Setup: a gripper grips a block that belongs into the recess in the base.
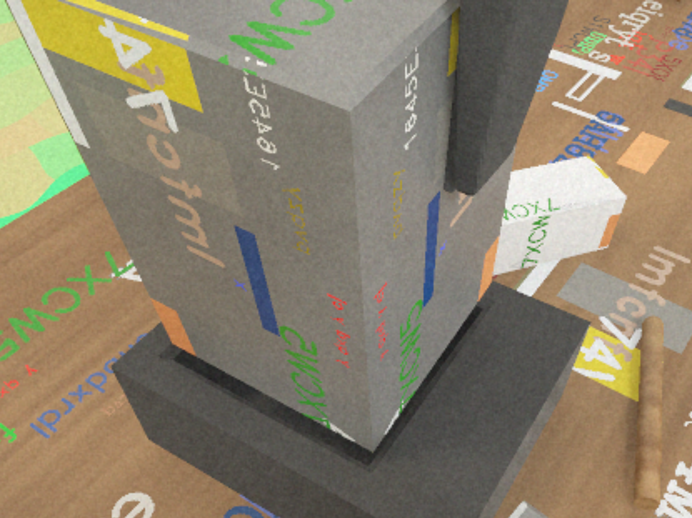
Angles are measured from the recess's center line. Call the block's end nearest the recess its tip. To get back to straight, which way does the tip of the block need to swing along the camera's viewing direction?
Toward the camera

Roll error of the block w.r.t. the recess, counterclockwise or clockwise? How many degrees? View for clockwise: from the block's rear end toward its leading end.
0°

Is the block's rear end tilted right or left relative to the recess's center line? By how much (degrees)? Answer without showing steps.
Left, 2°

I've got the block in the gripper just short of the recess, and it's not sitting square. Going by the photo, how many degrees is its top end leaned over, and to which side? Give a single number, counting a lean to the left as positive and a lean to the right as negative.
2°

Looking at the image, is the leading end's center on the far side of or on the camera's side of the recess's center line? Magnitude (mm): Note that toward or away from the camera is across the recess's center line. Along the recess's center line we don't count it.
Camera's side, 2 mm

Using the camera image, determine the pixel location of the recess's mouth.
(333, 327)

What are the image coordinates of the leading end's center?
(337, 315)

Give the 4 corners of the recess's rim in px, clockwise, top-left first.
(170, 354), (307, 226), (484, 303), (368, 461)

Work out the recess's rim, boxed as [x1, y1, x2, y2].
[170, 226, 484, 461]

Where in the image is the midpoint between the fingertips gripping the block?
(321, 118)

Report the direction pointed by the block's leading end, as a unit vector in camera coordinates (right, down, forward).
[0.00, 0.53, 0.85]

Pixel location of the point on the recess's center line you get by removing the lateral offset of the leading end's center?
(332, 309)

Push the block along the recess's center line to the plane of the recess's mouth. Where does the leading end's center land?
(338, 333)
